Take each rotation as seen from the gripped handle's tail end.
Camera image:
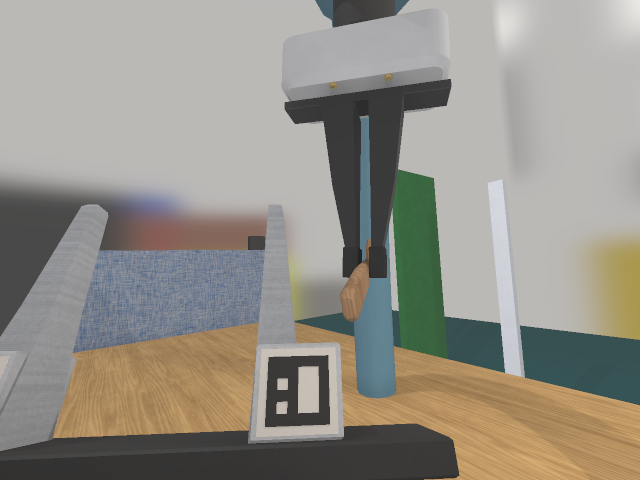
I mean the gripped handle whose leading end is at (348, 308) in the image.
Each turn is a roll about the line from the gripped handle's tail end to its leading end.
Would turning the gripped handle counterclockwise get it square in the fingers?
yes
